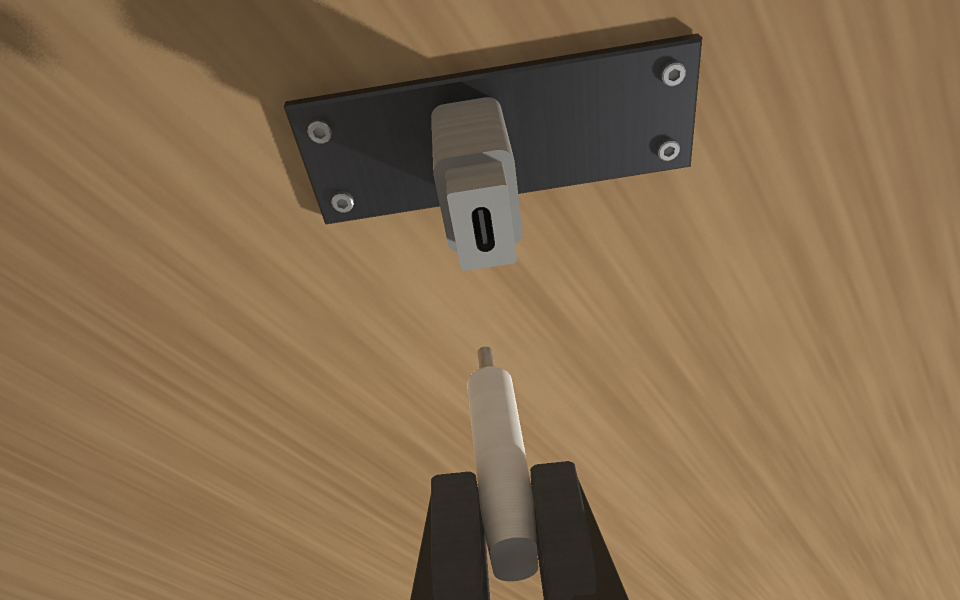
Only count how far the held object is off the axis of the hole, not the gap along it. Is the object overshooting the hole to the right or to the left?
left

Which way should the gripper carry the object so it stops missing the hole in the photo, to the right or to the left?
It should carry it to the right.

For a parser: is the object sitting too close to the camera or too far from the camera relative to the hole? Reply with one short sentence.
It is too far from the camera.

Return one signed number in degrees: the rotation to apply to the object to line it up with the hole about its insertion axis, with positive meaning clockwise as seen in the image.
-2.6

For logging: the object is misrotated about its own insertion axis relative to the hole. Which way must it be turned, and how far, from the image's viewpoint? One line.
counterclockwise 2.6 degrees

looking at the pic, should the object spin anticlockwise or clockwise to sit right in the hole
anticlockwise
